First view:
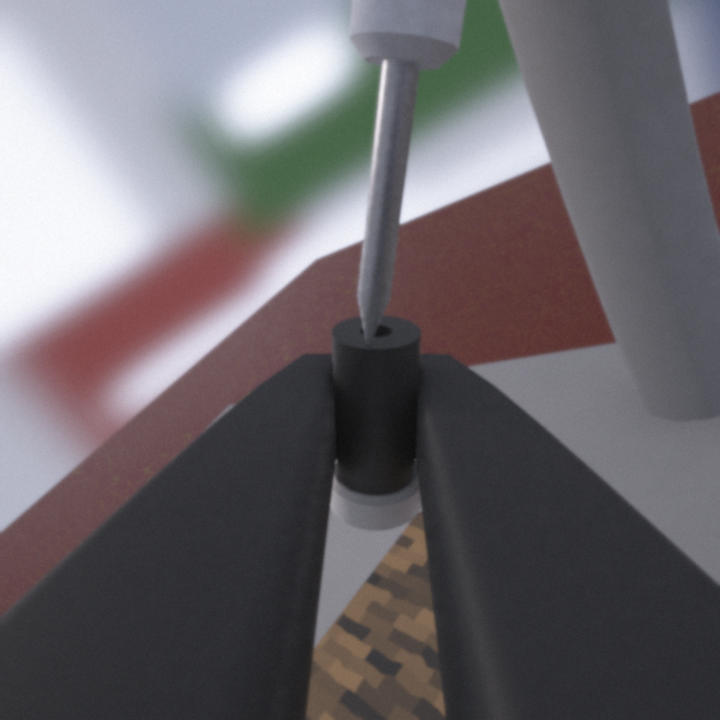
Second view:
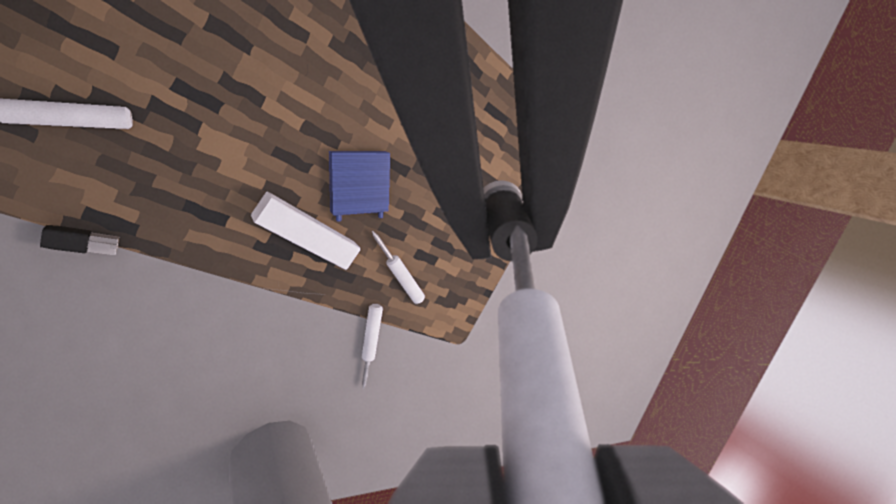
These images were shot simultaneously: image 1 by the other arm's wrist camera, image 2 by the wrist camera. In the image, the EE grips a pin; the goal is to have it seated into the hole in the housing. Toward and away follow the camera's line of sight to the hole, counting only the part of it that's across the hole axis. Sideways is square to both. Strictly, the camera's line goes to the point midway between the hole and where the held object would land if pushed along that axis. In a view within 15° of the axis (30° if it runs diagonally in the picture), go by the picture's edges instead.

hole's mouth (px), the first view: (376,330)
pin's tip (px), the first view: (368,343)
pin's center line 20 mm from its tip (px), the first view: (384,203)
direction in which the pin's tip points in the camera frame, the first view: [-0.11, 0.92, 0.37]
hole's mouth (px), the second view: (514,241)
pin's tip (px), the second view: (517,226)
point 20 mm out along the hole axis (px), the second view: (527,276)
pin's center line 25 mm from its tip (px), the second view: (523,275)
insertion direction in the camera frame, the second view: [-0.02, -0.47, 0.88]
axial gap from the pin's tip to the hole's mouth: 0 mm
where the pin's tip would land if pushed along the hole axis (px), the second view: (517,225)
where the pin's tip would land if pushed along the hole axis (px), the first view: (368,344)
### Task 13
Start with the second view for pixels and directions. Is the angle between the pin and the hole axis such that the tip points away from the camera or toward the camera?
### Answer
toward
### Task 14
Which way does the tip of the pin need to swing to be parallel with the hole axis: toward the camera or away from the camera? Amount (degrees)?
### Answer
away, 2 degrees
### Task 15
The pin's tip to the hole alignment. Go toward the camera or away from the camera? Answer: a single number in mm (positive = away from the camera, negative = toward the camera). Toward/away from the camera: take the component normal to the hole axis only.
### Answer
5
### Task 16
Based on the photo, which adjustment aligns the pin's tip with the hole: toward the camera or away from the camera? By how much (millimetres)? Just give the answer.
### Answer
away, 5 mm
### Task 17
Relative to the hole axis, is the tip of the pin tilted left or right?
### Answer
right
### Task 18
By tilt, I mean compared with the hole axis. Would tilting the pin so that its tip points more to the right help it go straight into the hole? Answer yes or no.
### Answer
no
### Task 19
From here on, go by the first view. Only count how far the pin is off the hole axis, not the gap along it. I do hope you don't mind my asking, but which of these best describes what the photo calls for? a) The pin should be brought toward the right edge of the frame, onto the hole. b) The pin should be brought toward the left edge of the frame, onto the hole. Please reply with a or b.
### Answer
a
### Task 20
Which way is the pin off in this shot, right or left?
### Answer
It's off to the left.
